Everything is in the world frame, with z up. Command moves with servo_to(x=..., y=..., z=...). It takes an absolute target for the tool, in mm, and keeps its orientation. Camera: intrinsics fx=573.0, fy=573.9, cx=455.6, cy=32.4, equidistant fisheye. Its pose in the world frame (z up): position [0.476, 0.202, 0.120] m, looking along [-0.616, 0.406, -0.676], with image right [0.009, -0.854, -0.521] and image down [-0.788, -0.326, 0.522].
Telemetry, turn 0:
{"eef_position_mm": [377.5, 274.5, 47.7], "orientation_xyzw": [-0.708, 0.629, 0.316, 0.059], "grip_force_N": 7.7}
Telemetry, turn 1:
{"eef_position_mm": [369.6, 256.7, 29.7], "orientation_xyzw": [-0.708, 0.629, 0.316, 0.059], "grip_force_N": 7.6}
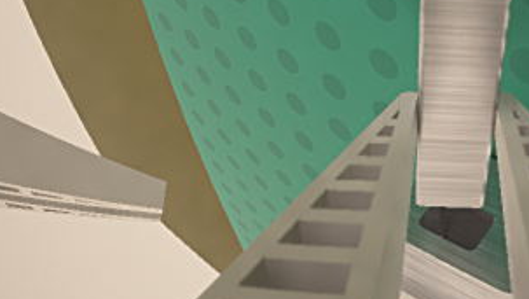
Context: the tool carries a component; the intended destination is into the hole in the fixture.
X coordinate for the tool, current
369.6
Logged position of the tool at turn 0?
[377.5, 274.5, 47.7]
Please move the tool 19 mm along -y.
servo_to(x=369.6, y=237.7, z=29.7)
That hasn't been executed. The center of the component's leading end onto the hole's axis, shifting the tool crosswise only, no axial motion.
servo_to(x=369.6, y=257.0, z=25.4)
